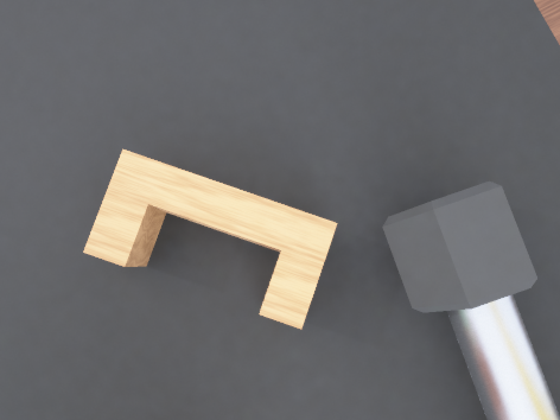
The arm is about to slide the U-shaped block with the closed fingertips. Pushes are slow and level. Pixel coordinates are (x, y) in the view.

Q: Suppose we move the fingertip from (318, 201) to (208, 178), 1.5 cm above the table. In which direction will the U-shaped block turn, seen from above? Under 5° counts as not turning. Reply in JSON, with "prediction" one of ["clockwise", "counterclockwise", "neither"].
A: {"prediction": "neither"}
